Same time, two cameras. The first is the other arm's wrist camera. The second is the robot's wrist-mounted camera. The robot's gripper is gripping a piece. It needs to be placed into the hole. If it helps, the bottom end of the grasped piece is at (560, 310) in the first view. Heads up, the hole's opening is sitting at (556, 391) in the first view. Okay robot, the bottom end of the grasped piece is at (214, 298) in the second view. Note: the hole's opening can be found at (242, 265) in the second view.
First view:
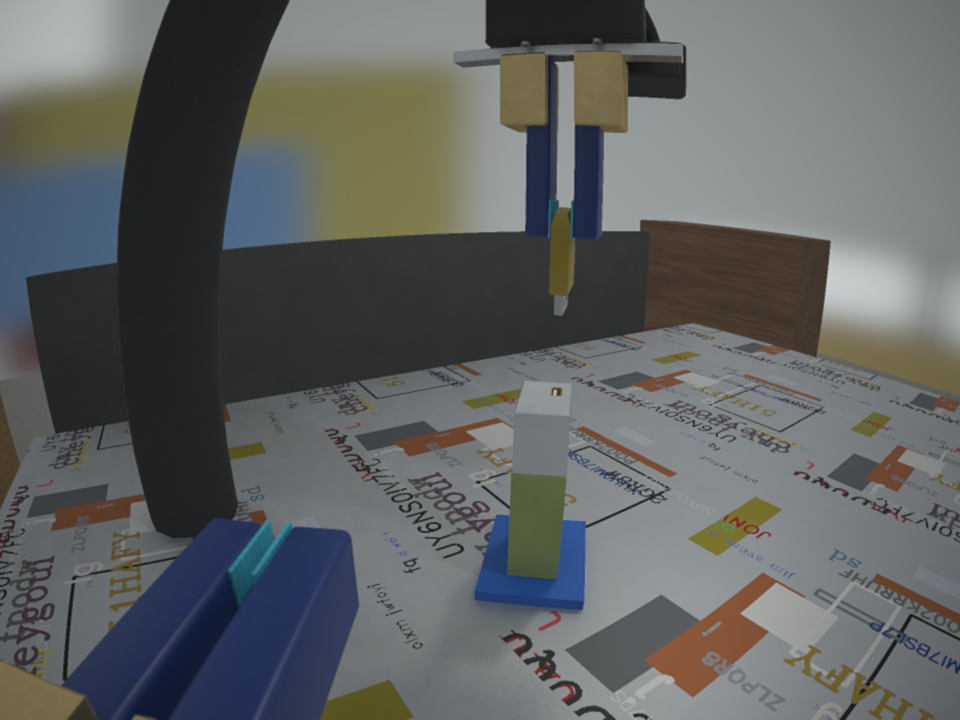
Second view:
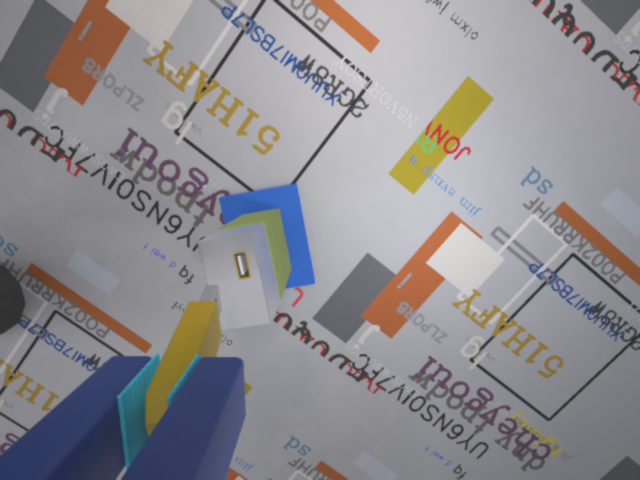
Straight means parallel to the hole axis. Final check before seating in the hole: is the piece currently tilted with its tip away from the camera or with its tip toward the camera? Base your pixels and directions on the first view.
It is tilted with its tip 16° away from the camera.
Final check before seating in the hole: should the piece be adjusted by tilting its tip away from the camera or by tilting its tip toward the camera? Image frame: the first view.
It should be adjusted by tilting its tip 16° toward the camera.
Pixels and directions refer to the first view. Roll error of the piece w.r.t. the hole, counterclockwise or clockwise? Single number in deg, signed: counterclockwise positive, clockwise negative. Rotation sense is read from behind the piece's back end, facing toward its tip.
-10
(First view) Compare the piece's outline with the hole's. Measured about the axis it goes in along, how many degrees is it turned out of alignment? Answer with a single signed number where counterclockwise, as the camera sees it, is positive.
-10 degrees
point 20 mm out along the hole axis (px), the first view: (558, 356)
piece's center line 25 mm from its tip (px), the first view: (562, 265)
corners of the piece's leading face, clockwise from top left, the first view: (558, 304), (567, 305), (562, 316), (553, 314)
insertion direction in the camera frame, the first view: [-0.01, 0.96, 0.29]
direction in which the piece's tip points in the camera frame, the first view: [0.04, 0.84, 0.54]
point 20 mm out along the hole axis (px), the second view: (231, 277)
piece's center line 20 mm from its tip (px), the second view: (199, 335)
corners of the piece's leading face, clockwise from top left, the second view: (205, 284), (218, 284), (222, 310), (210, 311)
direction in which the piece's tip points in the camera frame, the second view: [-0.04, -0.46, 0.89]
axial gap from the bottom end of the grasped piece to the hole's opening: 44.7 mm
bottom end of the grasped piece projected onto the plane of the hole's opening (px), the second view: (242, 265)
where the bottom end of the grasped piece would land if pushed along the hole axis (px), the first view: (556, 391)
